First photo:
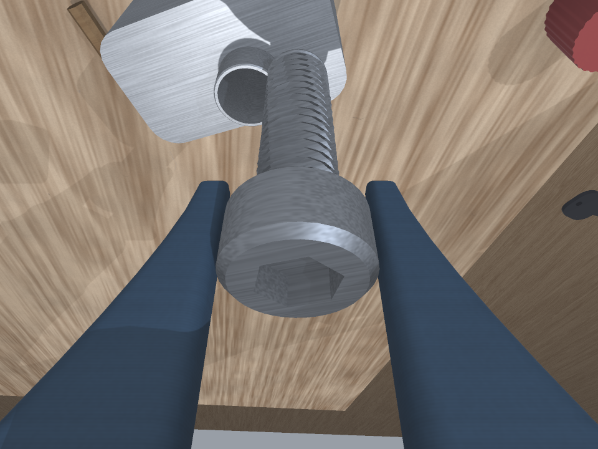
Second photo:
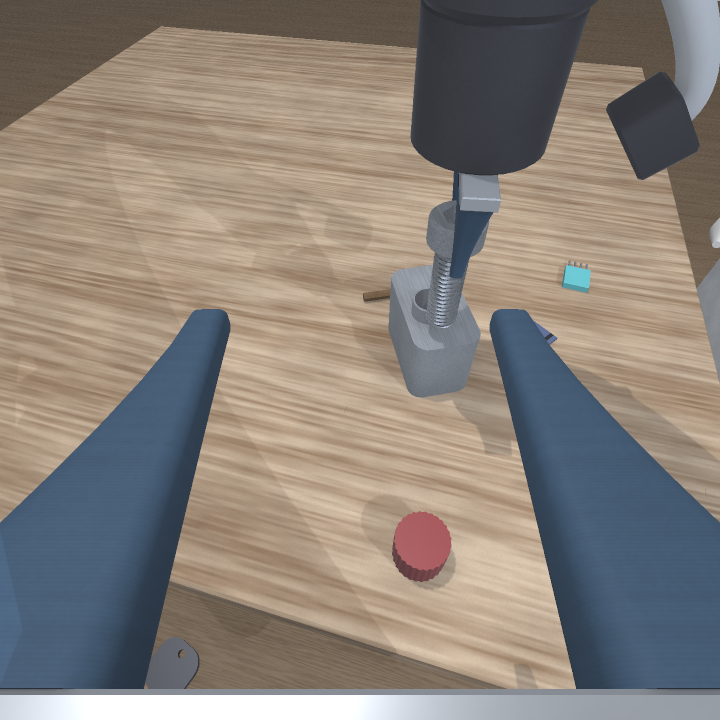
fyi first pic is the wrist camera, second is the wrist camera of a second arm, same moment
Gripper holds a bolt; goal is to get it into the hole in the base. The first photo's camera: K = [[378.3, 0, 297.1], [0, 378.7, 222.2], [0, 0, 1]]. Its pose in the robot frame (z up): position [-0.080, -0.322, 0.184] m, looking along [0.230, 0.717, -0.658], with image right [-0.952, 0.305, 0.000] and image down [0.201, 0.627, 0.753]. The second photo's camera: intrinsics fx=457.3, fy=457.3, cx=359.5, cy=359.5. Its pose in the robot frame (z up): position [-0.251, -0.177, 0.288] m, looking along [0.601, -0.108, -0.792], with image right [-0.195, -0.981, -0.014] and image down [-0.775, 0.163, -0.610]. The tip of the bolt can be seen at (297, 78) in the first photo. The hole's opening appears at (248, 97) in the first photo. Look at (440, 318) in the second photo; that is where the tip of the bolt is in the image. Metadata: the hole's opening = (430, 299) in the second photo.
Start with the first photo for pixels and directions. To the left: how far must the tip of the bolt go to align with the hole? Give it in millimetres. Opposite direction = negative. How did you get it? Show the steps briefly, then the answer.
Tip at (297, 78), hole at (248, 97)
Gap along the axis ≈ 0.2 mm
Pushed straight in, it lands at (297, 77)
Its miss has a component of 47.4 px to the right
Scale that way ≈ 3.05 px/mm
Offset = 47.4 / 3.05 = 15.5 mm
So: 15.5
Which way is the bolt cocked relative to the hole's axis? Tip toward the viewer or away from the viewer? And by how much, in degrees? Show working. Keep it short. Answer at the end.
If it were straight, the bolt would be seen about 28° from end-on
It's seen about 28° from end-on
Its back end leans 28 - 28 = 0°
So: 0 degrees
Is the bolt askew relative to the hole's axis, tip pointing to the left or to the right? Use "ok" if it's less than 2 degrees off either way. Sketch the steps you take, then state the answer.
Tip at (297, 78)
50 mm back along its center line: (297, 184)
If it were straight, that would be at (297, 184)
The difference has a component of 0.0 px to the right
At about 4.24 px/mm, that's 0.0 / 4.24 = 0.0 mm
Its back end leans asin(0.0 / 50) = 0° that way
So: ok
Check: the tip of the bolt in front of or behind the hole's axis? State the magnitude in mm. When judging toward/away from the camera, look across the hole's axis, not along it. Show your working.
The first photo: tip at (297, 78), hole at (248, 97)
The second photo: tip at (440, 318), hole at (430, 299)
Let g be the gap along the axis, d the offset away from the first photo's camera, and s the offset to the right in the first photo
s ≈ 15.5 mm
In the first photo it looks -9.1 mm out along the axis: 0.52 g + 0.85 d - 0.09 s = -9.1
In the second photo it looks -11.0 mm out along the axis: 0.72 g + 0.03 d - 0.7 s = -11.0
Solving: g = 0.2 mm, d = -9.2 mm
So: in front, 9.2 mm
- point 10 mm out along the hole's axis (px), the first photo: (245, 114)
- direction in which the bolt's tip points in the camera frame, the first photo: [0.00, -0.75, 0.66]
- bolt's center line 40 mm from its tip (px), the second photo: (449, 270)
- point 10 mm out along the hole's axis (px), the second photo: (431, 288)
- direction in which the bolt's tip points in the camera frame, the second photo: [0.01, 0.61, 0.79]
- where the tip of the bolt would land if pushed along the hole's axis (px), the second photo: (440, 318)
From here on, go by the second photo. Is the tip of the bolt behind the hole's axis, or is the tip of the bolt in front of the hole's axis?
in front
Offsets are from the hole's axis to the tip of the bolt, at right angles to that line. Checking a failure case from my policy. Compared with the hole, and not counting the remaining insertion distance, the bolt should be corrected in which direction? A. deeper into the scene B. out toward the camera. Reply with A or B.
A
